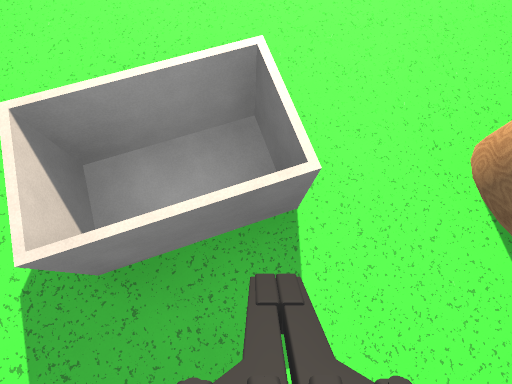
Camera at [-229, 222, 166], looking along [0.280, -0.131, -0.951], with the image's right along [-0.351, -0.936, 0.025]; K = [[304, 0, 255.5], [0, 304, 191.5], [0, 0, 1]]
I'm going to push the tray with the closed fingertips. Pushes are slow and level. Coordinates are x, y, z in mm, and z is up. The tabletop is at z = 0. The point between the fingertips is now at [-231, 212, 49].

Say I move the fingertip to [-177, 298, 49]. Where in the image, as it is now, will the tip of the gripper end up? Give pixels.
[12, 230]

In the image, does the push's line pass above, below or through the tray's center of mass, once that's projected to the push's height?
Below it

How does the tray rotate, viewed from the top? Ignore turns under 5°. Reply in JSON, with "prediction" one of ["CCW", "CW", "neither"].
{"prediction": "CW"}

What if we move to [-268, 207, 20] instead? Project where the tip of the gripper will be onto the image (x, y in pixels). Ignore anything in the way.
[311, 367]
